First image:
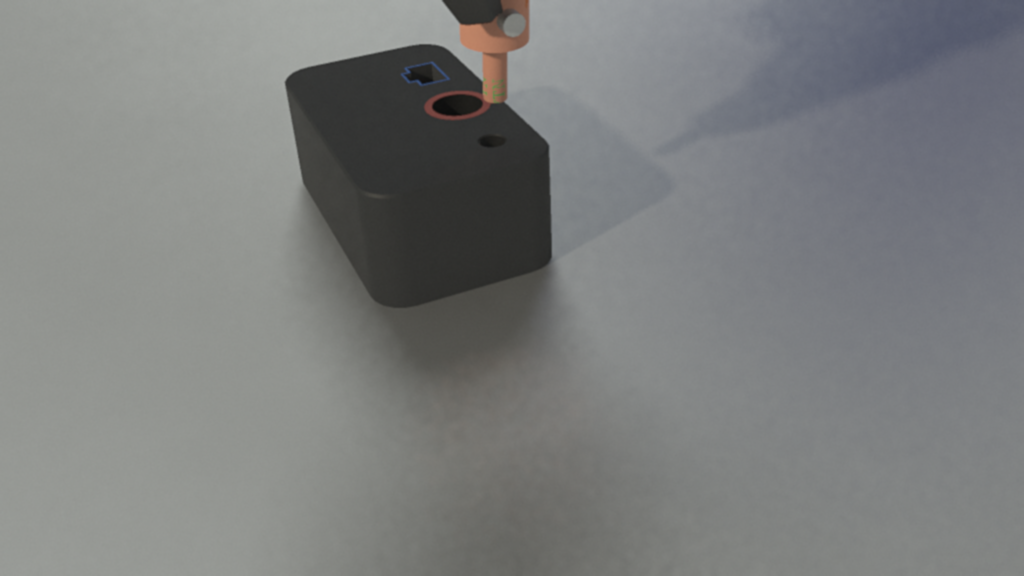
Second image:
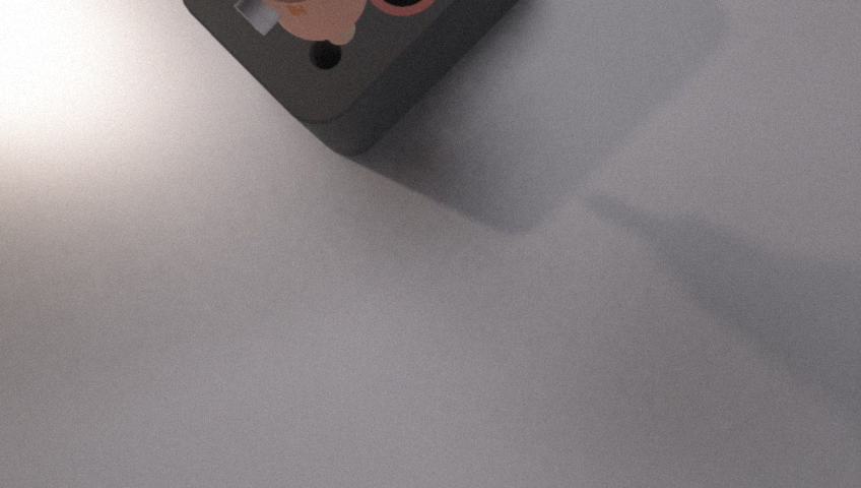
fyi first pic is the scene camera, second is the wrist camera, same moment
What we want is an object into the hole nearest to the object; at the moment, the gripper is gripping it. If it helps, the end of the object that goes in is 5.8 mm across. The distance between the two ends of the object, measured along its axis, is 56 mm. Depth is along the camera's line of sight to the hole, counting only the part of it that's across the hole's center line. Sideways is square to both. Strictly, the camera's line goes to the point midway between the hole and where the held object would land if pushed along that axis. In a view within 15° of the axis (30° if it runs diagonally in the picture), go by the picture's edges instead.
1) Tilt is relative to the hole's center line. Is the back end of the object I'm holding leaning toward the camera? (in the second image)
Yes.
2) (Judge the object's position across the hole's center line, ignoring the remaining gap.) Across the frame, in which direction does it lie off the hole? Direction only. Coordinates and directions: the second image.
right
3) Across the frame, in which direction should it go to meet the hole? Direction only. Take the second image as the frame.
left
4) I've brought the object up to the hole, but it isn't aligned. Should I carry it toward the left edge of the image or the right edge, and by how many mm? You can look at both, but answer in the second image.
The left edge, 5 mm
